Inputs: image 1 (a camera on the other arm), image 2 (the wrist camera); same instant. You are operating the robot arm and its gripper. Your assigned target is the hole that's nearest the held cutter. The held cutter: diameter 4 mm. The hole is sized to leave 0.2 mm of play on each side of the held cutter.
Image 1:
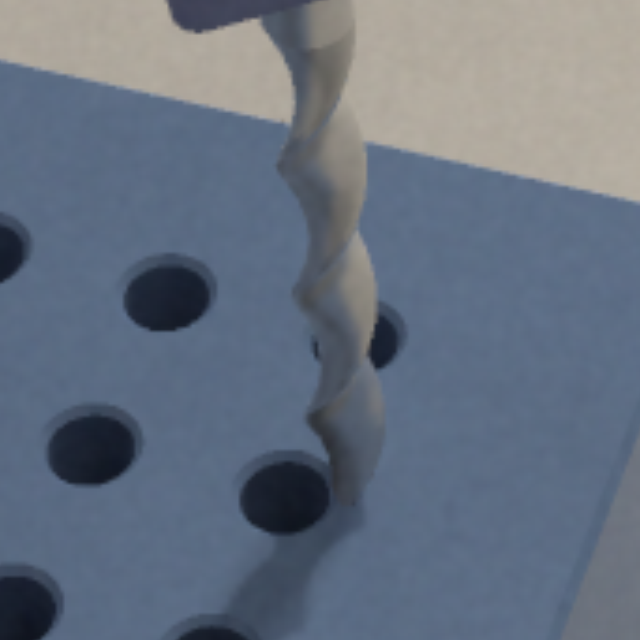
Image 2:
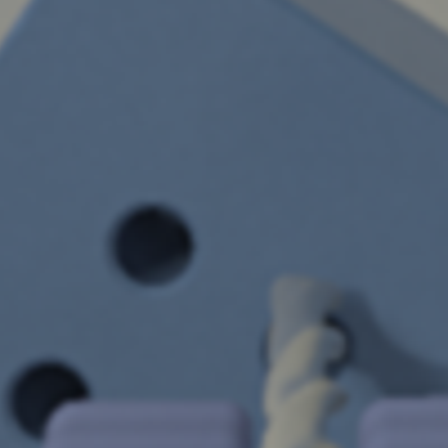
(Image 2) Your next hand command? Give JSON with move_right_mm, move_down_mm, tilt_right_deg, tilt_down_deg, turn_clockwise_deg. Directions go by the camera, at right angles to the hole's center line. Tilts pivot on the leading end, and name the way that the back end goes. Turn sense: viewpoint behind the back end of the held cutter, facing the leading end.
{"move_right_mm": 0.0, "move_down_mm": 3.4, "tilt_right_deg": -5, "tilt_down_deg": 0, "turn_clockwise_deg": 0}
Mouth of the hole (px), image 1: (284, 492)
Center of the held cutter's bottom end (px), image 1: (349, 472)
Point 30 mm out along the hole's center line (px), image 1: (225, 82)
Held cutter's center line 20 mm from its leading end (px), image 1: (327, 236)
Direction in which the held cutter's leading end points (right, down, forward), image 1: [-0.01, 0.56, 0.83]
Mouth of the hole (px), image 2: (308, 352)
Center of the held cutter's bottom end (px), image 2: (307, 293)
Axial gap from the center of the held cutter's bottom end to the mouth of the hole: 0.3 mm
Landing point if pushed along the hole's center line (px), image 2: (307, 292)
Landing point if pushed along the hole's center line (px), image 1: (349, 476)
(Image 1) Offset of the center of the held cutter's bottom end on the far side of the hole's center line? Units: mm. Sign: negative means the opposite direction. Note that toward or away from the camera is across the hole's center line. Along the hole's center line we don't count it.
0.5
